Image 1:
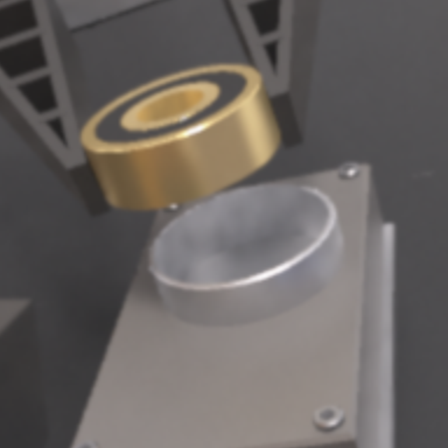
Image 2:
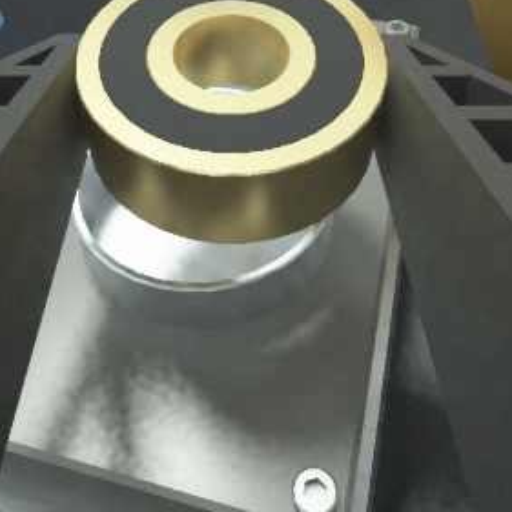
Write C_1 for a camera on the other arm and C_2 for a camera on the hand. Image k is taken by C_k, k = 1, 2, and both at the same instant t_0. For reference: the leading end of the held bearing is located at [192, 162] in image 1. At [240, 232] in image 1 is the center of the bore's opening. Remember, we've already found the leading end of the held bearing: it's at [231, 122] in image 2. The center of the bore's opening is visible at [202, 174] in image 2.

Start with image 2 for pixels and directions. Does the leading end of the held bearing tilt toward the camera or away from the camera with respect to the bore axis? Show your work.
Leading end at [231, 122]
10 mm back along its center line: [231, 79]
If it were straight, that would be at [228, 77]
The difference has a component of 2.2 px toward the camera
At about 4.22 px/mm, that's 2.2 / 4.22 = 0.5 mm
Its rear end leans asin(0.5 / 10) = 3° that way, so its leading end points away from the camera
So: Away
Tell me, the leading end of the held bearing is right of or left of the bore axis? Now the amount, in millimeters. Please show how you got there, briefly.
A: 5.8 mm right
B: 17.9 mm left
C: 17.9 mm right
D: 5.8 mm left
Leading end at [231, 122], bore at [202, 174]
Gap along the axis ≈ 19.7 mm
Pushed straight in, it lands at [235, 199]
Its miss has a component of 31.1 px right
Scale that way ≈ 5.36 px/mm
Offset = 31.1 / 5.36 = 5.8 mm
So: A
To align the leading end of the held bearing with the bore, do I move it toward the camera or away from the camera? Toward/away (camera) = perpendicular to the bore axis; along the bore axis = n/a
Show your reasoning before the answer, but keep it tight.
Image 2: leading end at [231, 122], bore at [202, 174]
Image 1: leading end at [192, 162], bore at [240, 232]
Let g be the gap along the axis, d the offset away from image 2's camera, and s the offset to the right in image 2
s ≈ 5.8 mm
In image 2 it looks 8.0 mm out along the axis: 0.66 g + 0.75 d - 0.02 s = 8.0
In image 1 it looks 20.3 mm out along the axis: 0.89 g - 0.46 d - 0.03 s = 20.3
Solving: g = 19.7 mm, d = -6.5 mm
So: Away
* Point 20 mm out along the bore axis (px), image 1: [218, 163]
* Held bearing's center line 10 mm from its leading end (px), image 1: [178, 126]
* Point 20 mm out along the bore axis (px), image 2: [194, 97]
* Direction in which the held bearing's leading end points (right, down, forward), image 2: [0.00, 0.72, 0.69]
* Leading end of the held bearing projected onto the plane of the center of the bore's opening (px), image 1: [214, 229]
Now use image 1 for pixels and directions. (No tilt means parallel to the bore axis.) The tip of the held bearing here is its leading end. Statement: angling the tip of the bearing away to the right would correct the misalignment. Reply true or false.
false
